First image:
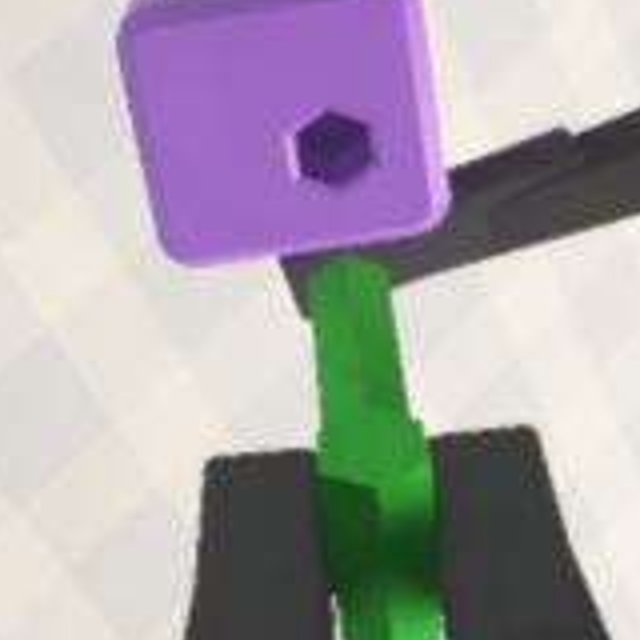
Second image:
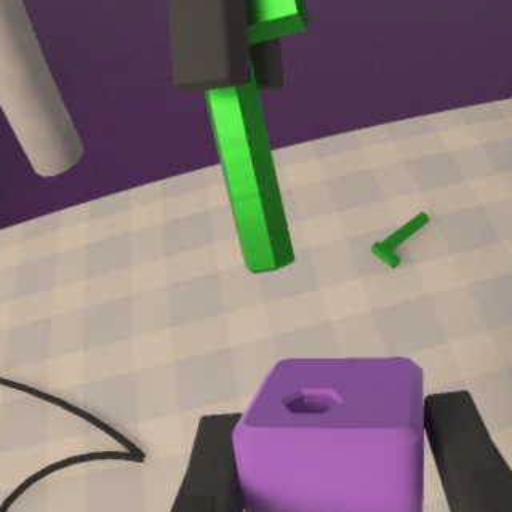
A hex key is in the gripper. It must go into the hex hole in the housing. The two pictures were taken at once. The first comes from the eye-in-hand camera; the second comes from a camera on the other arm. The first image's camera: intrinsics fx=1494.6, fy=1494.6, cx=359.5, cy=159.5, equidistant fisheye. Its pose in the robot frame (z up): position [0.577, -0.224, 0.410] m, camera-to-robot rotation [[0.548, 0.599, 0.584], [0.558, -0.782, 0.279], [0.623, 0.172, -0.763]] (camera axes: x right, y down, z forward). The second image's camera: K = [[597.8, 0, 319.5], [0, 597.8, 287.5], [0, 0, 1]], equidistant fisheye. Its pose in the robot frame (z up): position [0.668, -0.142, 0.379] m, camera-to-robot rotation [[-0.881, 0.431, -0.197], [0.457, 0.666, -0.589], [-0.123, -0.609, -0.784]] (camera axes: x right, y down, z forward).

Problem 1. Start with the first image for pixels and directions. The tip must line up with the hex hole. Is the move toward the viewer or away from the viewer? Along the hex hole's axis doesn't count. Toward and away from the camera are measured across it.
Toward
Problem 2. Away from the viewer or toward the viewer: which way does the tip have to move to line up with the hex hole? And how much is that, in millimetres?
Toward, 4.3 mm
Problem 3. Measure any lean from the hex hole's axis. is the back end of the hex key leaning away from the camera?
yes
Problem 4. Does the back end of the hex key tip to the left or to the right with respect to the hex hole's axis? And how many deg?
Right, 1°
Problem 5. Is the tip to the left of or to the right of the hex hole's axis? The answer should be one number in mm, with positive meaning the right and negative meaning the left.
+0.4
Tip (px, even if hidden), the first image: [349, 289]
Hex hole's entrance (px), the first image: [332, 152]
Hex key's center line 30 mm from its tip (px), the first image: [379, 532]
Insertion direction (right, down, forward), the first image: [-0.05, -0.37, 0.93]
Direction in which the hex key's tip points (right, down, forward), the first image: [-0.07, -0.49, 0.87]
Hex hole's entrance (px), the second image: [311, 400]
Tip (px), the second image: [270, 266]
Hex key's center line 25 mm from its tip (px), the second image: [231, 95]
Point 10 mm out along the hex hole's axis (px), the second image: [306, 339]
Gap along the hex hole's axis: 21.3 mm
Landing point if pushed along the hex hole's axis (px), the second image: [284, 400]
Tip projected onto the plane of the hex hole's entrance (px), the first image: [340, 192]
